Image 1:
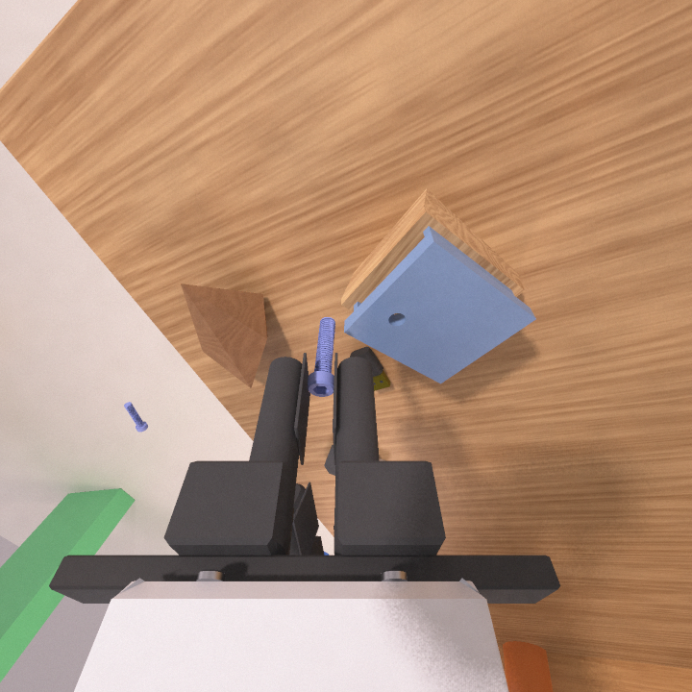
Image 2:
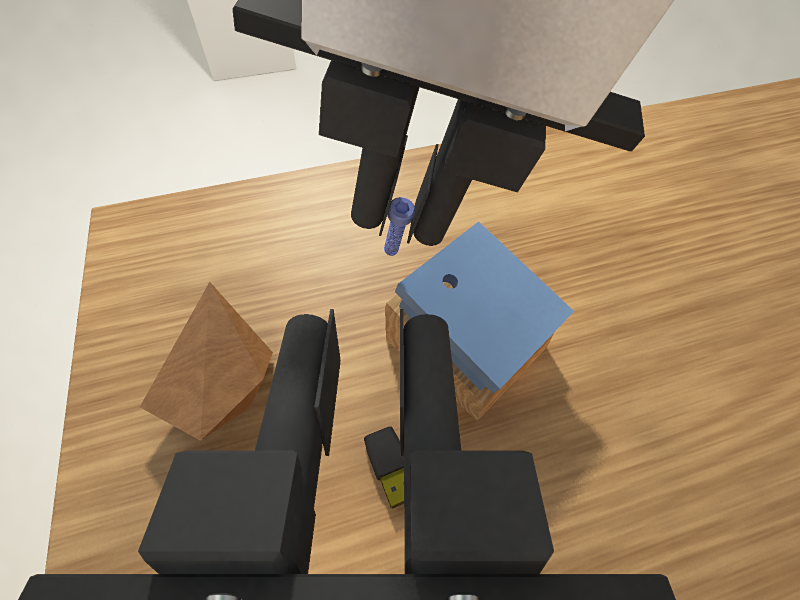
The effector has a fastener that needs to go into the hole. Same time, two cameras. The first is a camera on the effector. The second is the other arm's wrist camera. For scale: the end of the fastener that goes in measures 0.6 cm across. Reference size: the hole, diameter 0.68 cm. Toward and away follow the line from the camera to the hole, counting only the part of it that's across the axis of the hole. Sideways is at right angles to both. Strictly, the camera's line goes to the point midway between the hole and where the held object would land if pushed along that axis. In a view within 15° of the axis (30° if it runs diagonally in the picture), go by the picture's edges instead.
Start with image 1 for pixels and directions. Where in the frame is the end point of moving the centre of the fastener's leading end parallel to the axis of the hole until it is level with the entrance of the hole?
(328, 311)
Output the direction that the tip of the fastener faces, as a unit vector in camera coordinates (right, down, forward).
[0.04, -0.76, 0.64]
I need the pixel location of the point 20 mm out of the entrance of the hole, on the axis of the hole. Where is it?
(401, 356)
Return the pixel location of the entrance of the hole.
(397, 319)
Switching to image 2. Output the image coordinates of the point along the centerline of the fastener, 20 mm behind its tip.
(397, 224)
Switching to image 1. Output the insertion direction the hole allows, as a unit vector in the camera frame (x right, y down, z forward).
[0.01, -0.71, 0.70]
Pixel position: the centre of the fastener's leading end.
(327, 322)
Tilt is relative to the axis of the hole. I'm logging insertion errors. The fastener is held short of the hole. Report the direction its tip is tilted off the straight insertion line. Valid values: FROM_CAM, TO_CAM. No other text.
TO_CAM
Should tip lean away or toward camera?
away
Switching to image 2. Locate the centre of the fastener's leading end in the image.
(391, 249)
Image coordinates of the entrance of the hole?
(450, 281)
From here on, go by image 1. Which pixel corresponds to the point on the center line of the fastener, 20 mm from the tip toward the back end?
(323, 363)
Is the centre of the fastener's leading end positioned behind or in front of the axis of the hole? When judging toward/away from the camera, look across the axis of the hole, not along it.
In front
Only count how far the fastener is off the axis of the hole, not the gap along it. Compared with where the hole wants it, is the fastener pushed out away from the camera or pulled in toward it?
Pulled in
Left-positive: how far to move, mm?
-27.0 mm
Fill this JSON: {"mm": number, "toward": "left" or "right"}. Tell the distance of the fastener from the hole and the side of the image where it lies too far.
{"mm": 27.0, "toward": "left"}
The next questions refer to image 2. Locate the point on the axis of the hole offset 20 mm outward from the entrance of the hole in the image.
(465, 256)
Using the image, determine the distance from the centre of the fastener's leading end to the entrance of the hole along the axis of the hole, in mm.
6.1
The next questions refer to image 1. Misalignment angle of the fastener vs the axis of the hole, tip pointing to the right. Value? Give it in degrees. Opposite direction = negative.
2
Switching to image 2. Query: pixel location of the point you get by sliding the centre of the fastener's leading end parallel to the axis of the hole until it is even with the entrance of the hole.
(388, 257)
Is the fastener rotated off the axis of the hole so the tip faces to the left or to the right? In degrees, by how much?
1° right
